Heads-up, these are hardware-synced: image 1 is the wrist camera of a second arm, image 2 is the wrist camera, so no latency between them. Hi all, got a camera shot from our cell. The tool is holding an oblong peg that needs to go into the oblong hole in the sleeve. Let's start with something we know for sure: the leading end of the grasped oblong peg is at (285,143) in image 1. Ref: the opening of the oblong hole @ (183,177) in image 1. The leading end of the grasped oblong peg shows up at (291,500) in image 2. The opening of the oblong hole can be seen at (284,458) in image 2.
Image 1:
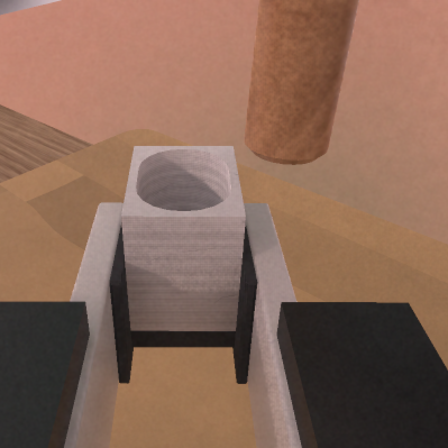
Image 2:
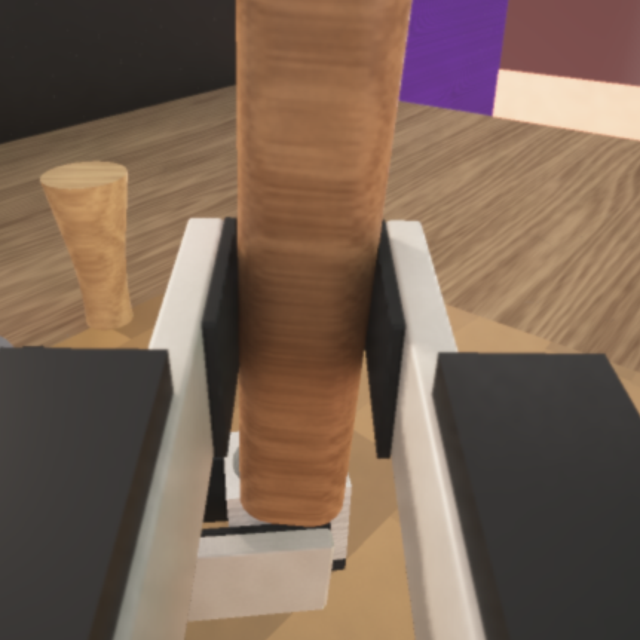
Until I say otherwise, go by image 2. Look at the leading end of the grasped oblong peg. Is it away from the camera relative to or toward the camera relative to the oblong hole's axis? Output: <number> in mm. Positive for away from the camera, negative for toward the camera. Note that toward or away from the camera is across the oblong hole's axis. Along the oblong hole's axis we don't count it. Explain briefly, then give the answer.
Image 2: tip at (291,500), oblong hole at (284,458)
Image 1: tip at (285,143), oblong hole at (183,177)
Let g be the gap along the axis, d the offset away from image 2's camera, and s the offset to the right in image 2
s ≈ 1.2 mm
In image 2 it looks -7.1 mm out along the axis: 0.68 g + 0.73 d = -7.1
In image 1 it looks 15.3 mm across the axis (right is positive): -0.99 d + 0.11 s = 15.3
Solving: g = 6.0 mm, d = -15.3 mm
Final answer: -15.3
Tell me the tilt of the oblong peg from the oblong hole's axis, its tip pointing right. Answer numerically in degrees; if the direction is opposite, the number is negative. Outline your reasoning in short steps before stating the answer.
Tip at (291,500)
50 mm back along its center line: (307,257)
If it were straight, that would be at (290,251)
The difference has a component of 15.9 px right
At about 7.55 px/mm, that's 15.9 / 7.55 = 2.1 mm
Its rear end leans asin(2.1 / 50) = 2° that way, so its tip points left
Final answer: -2
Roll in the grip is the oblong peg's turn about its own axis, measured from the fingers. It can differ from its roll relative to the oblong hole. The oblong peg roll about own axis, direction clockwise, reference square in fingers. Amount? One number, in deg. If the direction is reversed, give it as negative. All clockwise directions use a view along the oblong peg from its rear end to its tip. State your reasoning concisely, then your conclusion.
Across its tip, its midline runs from (247,496) to (335,503)
Square in the fingers, that would run from (246,498) to (335,501)
So it's rolled about 4° clockwise
Final answer: 4
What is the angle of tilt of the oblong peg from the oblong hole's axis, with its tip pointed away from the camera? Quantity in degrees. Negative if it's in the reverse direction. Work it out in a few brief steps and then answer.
Tip at (291,500)
50 mm back along its center line: (307,257)
If it were straight, that would be at (290,251)
The difference has a component of 5.6 px toward the camera
At about 3.78 px/mm, that's 5.6 / 3.78 = 1.5 mm
Its rear end leans asin(1.5 / 50) = 2° that way, so its tip points away from the camera
Final answer: 2
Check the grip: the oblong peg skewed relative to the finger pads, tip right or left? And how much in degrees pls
Left, 2 deg
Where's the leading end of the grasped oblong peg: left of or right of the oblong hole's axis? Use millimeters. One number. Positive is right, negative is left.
1.2
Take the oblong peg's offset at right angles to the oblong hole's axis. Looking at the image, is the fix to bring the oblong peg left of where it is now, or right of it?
The fix is to bring it left.
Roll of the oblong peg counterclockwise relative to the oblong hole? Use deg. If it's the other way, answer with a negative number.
-12
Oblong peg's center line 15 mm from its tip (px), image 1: (302,35)
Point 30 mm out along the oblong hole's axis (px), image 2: (283,337)
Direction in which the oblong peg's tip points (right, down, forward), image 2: [-0.06, 0.80, 0.60]
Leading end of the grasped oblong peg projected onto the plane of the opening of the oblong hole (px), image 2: (291,521)
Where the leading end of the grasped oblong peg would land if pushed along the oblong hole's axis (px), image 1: (280,178)
